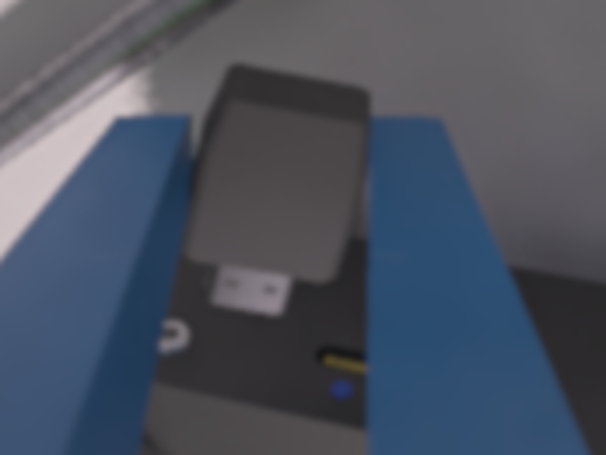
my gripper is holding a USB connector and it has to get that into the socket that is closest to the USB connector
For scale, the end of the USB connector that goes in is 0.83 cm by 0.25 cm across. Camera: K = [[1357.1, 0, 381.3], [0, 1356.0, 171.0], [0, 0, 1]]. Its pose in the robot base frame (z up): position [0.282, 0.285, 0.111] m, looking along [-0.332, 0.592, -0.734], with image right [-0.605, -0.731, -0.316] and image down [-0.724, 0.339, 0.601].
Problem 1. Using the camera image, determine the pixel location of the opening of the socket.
(356, 361)
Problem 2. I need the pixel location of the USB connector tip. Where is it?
(246, 300)
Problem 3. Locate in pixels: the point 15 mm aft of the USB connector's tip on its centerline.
(275, 186)
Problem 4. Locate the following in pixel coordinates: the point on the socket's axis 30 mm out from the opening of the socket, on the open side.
(335, 117)
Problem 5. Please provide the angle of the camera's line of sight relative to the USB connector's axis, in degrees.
43
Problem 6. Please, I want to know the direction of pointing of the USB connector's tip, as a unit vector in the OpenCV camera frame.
[-0.23, 0.73, 0.64]
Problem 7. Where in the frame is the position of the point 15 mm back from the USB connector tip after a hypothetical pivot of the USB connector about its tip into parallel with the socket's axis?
(227, 177)
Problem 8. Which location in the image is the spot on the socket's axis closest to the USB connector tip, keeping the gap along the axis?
(350, 292)
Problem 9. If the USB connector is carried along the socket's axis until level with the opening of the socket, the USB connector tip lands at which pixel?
(256, 369)
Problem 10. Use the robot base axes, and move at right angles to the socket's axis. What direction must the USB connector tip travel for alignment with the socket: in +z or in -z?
-z
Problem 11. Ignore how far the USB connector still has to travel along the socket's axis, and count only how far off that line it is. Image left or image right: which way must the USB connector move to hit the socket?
Image right
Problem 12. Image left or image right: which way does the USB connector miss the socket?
Image left
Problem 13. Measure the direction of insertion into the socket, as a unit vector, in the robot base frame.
[-0.80, 0.60, 0.00]
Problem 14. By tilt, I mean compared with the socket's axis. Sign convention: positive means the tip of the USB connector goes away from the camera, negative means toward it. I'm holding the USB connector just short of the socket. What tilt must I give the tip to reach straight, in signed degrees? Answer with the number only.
-5
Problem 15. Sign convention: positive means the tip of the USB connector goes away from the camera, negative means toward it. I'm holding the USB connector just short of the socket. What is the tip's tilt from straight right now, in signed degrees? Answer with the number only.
5
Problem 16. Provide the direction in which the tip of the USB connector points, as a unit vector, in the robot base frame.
[-0.60, 0.80, 0.04]
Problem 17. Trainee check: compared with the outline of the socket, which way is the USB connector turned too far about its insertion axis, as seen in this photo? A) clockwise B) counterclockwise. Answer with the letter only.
B
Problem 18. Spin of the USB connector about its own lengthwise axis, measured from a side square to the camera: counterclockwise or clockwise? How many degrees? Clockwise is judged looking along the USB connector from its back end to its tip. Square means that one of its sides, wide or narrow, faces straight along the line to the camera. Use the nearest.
6 degrees counterclockwise
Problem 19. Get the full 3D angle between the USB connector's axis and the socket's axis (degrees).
16
